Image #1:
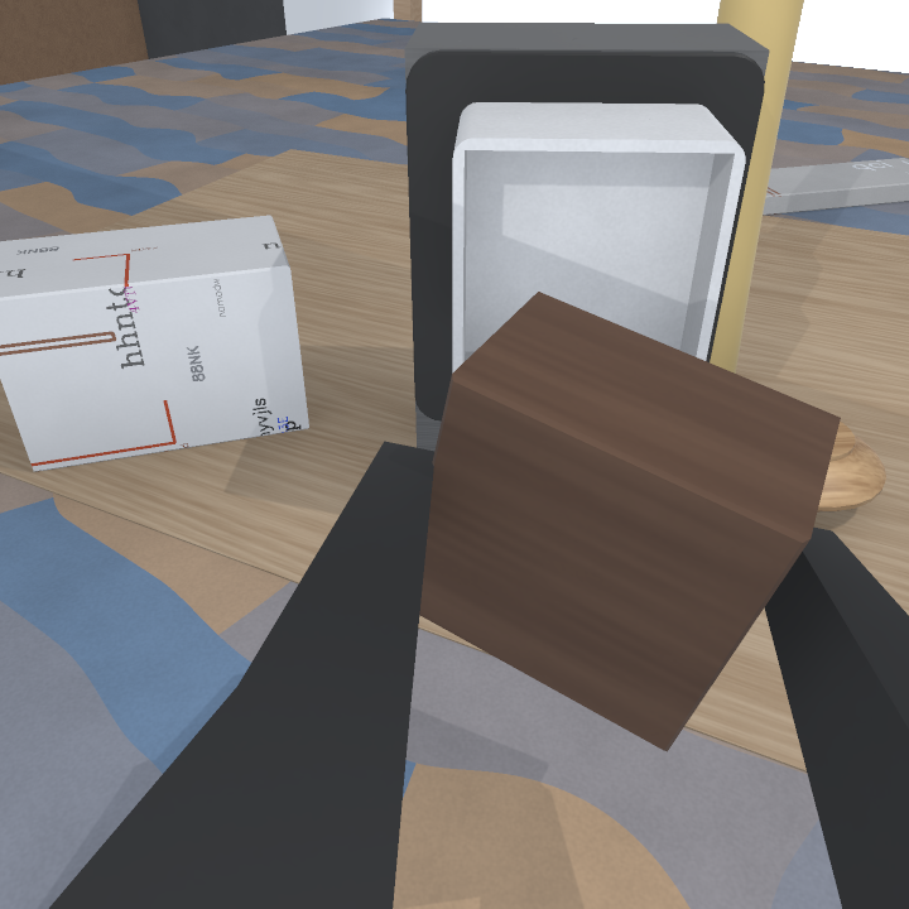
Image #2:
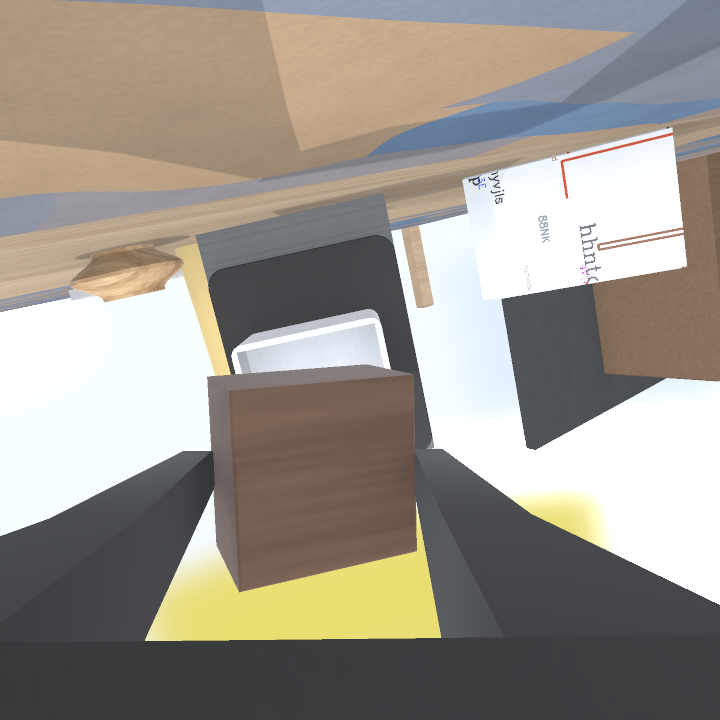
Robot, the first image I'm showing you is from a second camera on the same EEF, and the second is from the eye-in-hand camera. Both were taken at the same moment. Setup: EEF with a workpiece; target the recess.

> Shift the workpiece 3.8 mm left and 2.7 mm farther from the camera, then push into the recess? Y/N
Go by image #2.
No. That move goes the wrong way. Swing the workpiece's rear end 21° left and 12° farther from the camera, pivoting on its leading end. Turn it 12° counterclockwise, as seen from its rear end. Move the workpiece 3.8 mm right and 2.7 mm farther from the camera. Then push it straight in.
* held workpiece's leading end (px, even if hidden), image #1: [632, 467]
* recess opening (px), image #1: [586, 278]
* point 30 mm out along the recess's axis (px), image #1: [602, 357]
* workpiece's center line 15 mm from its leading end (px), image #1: [593, 533]
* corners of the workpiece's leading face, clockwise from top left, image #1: [542, 294], [835, 417], [710, 619], [482, 504]
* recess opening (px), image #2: [321, 404]
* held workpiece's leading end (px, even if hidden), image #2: [294, 450]
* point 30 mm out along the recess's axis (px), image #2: [314, 434]
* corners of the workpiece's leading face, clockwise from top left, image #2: [209, 378], [363, 366], [367, 513], [218, 541]
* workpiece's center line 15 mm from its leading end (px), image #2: [316, 467]
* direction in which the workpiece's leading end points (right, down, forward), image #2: [-0.41, -0.08, 0.91]
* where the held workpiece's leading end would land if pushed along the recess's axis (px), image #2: [311, 393]
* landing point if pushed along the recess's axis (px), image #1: [595, 299]
